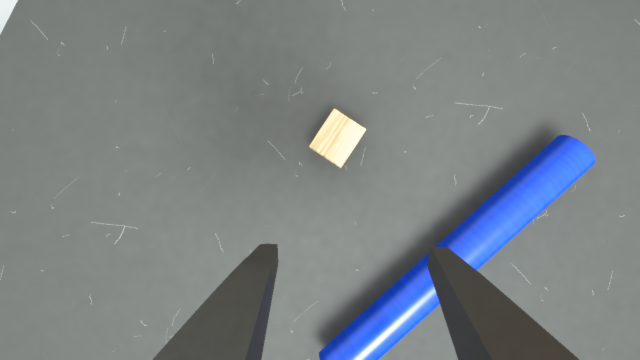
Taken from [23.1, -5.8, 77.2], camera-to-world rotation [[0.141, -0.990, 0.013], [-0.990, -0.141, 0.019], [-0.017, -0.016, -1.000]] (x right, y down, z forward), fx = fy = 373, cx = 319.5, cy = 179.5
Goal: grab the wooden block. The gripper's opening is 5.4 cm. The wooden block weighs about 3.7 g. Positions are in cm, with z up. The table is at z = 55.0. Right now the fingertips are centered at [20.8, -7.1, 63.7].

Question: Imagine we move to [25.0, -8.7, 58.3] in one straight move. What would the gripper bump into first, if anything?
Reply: Nothing
